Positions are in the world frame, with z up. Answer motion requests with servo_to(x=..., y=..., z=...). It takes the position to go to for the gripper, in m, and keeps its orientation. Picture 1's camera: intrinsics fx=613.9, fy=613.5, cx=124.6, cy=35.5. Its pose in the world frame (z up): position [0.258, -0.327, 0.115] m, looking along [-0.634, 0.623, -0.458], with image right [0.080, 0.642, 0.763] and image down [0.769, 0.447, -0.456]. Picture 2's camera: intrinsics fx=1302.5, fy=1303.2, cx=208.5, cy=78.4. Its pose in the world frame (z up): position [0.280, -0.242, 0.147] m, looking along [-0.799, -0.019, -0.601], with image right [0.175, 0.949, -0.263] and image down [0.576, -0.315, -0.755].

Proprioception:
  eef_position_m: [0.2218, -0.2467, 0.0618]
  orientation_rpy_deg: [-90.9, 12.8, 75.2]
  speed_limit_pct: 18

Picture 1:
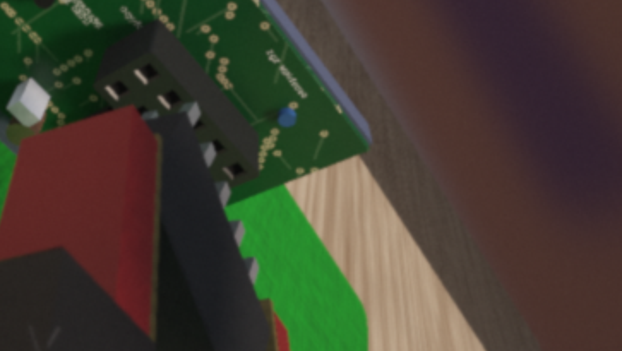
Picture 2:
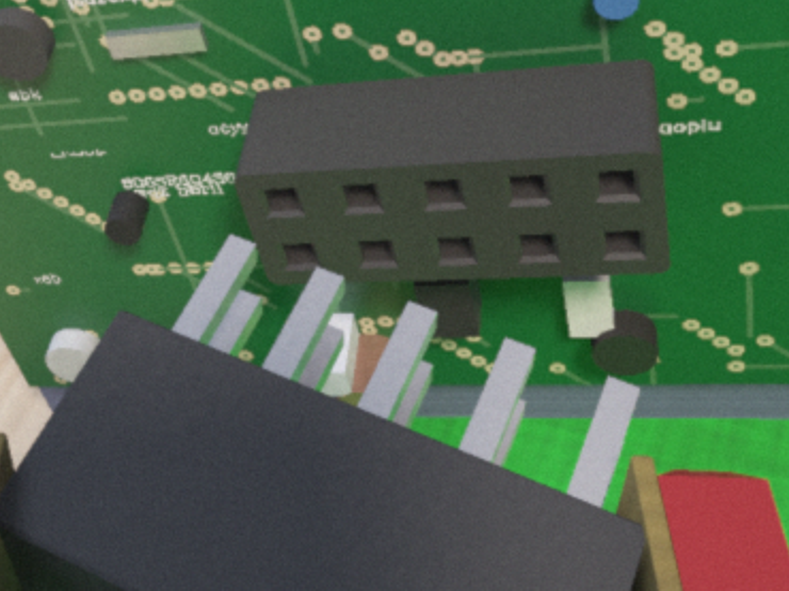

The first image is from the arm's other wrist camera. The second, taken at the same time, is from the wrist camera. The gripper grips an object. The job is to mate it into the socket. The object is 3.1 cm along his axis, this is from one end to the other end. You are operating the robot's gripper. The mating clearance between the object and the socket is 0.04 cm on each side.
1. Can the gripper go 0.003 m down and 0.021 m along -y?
servo_to(x=0.2218, y=-0.2677, z=0.0588)
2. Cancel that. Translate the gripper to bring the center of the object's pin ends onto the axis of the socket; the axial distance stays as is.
servo_to(x=0.2218, y=-0.2467, z=0.0539)
